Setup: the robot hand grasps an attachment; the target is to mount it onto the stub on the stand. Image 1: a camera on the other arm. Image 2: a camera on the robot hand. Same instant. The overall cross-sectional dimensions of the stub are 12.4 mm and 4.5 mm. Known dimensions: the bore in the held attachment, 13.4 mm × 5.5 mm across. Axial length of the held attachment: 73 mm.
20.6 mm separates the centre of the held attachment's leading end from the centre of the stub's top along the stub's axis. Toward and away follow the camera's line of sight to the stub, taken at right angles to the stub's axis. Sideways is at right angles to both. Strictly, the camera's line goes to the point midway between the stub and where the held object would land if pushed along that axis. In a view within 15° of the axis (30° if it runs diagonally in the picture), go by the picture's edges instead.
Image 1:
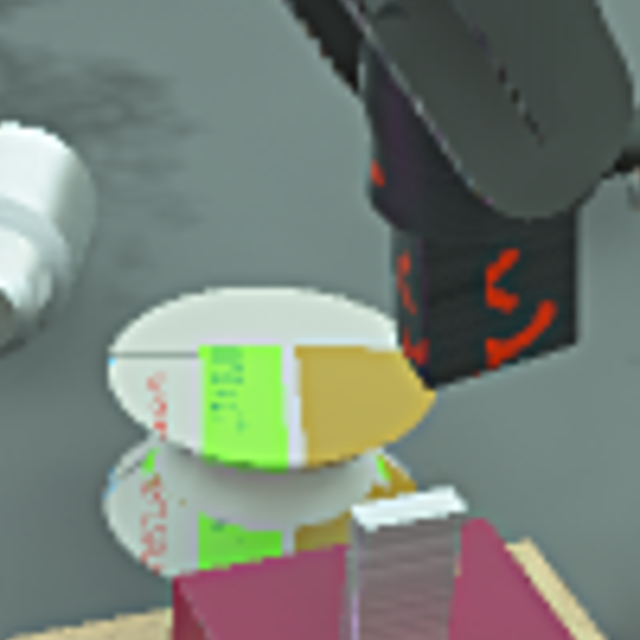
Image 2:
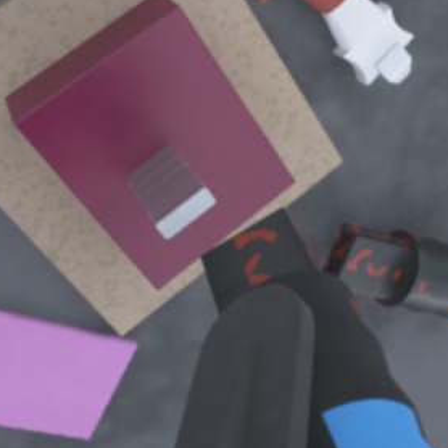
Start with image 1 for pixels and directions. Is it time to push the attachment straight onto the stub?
Not yet. Tilt the attachment's rear end 7° to the right and 8° further from the camera, pivoting on its leading end. Shift the attachment 6.2 mm to the left and 1.4 mm nearer to the camera. Then guide it straight on.

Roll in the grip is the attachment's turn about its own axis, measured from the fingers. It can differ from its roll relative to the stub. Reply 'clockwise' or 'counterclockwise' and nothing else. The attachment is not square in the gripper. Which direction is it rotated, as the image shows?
clockwise
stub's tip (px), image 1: [408, 508]
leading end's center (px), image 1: [486, 344]
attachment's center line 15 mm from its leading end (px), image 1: [484, 224]
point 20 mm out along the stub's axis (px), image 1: [426, 350]
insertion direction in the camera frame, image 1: [-0.04, 0.72, 0.70]
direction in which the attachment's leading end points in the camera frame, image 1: [0.11, 0.62, 0.78]
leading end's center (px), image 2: [252, 246]
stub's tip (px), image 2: [186, 213]
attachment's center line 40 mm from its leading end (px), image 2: [327, 425]
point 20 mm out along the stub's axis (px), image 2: [219, 260]
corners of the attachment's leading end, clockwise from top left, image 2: [198, 255], [282, 204], [304, 238], [223, 287]
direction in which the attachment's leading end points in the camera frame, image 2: [-0.30, -0.44, 0.85]
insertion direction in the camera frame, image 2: [-0.41, -0.29, 0.86]
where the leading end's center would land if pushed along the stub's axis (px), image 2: [214, 200]
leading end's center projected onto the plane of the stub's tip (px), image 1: [464, 507]
